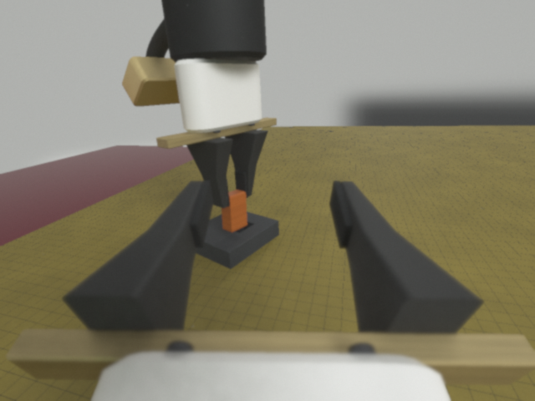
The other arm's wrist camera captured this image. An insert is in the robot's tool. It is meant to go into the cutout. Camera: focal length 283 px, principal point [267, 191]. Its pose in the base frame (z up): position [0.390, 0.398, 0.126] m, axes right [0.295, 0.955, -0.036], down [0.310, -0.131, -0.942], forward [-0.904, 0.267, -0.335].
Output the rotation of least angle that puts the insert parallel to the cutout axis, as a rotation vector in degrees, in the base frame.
[2, 2, 0]
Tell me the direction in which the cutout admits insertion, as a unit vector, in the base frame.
[0.00, 0.00, -1.00]
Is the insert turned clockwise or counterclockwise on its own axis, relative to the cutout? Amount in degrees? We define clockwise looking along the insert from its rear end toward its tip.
2 deg clockwise
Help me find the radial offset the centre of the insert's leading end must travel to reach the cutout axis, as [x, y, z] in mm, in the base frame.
[-12.4, 7.6, 0.0]
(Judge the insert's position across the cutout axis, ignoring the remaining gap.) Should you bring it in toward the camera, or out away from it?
Out away from it
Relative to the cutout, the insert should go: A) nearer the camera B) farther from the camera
B
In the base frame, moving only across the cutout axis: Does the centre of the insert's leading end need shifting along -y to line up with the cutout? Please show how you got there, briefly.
Move right ≈ 5.4 mm, along [0.17, 0.99, 0.00]
Move farther from the camera ≈ 13.5 mm, along [-0.99, 0.17, 0.00]
y: 5.4 × 0.99 + 13.5 × 0.17 = 7.6 mm
=> No
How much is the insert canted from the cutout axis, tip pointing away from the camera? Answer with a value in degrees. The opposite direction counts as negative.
-2
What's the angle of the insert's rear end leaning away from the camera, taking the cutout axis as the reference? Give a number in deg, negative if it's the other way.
+2
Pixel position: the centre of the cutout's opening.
[241, 226]
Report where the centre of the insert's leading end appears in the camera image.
[235, 228]
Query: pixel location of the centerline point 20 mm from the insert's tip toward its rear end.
[234, 205]
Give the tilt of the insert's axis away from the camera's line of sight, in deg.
65
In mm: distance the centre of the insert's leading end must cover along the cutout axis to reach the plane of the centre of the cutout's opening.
5.4 mm
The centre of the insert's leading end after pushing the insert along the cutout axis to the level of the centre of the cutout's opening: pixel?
[235, 234]
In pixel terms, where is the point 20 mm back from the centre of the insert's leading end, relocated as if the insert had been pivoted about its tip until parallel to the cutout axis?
[233, 205]
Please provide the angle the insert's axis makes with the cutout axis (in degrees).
2
